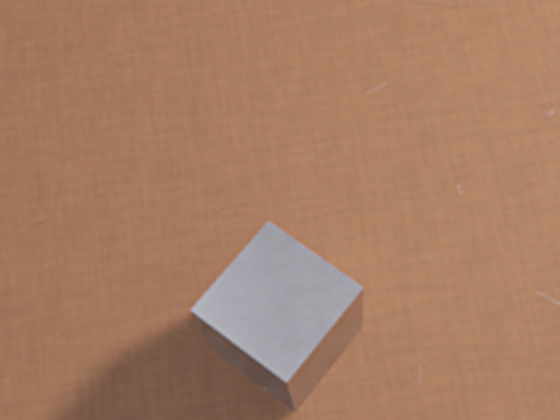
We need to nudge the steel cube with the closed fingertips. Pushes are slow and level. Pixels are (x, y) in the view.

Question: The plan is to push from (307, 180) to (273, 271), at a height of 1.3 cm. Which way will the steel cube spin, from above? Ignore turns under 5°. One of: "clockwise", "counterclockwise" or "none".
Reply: counterclockwise
